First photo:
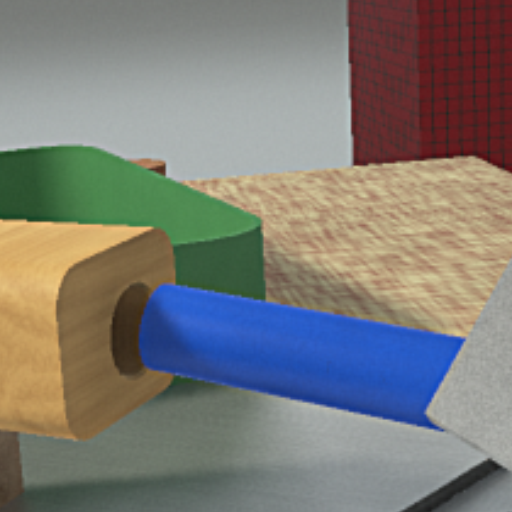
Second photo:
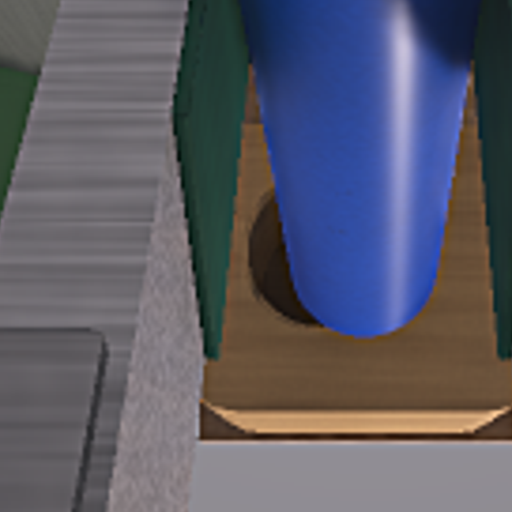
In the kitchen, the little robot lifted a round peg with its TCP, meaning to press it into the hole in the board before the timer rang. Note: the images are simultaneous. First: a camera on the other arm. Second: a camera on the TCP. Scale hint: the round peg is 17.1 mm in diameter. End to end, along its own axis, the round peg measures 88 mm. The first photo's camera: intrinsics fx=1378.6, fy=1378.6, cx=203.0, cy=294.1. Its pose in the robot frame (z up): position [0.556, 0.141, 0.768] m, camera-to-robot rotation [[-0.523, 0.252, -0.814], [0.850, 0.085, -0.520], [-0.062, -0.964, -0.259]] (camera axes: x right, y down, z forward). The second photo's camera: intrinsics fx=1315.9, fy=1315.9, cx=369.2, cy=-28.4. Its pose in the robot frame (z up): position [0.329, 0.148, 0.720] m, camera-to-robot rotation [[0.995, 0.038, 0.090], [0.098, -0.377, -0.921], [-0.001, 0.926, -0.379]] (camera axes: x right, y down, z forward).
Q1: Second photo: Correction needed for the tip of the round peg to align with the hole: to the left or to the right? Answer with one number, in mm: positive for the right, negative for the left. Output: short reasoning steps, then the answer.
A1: Leading end at [364, 262], hole at [322, 249]
Gap along the axis ≈ 8.6 mm
Pushed straight in, it lands at [363, 274]
Its miss has a component of 41.3 px to the right
Scale that way ≈ 8.16 px/mm
Offset = 41.3 / 8.16 = 5.1 mm
Answer: -5.1
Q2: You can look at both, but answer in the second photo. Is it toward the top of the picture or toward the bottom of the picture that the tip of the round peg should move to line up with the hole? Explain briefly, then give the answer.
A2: Leading end at [364, 262], hole at [322, 249]
Gap along the axis ≈ 8.6 mm
Pushed straight in, it lands at [363, 274]
Its miss has a component of 25.7 px toward the bottom of the picture
Scale that way ≈ 8.23 px/mm
Offset = 25.7 / 8.23 = 3.1 mm
Answer: Up
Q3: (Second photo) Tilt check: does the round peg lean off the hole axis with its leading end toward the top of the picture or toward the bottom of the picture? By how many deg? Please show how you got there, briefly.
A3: Leading end at [364, 262]
50 mm back along its center line: [361, 91]
If it were straight, that would be at [371, 155]
The difference has a component of 64.9 px toward the top of the picture
At about 11.83 px/mm, that's 64.9 / 11.83 = 5.5 mm
Its back end leans asin(5.5 / 50) = 6° that way, so its leading end points toward the bottom of the picture
Answer: Down, 6 deg
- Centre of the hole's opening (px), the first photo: [135, 331]
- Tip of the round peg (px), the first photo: [160, 326]
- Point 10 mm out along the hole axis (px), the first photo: [179, 335]
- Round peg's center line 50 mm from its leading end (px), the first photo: [406, 375]
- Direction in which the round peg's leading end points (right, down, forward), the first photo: [-0.90, -0.17, 0.41]
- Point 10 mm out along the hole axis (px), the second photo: [320, 233]
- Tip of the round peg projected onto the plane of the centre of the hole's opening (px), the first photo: [122, 323]
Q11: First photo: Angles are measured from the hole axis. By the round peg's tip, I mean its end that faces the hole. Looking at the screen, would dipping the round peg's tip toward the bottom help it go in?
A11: Yes
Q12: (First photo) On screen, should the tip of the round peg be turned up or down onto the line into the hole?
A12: down
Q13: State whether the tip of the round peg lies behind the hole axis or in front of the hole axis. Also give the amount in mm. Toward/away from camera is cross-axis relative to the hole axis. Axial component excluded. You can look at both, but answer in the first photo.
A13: In front, 5.8 mm
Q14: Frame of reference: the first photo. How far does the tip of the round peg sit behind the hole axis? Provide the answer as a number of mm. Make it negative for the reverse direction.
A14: -5.8
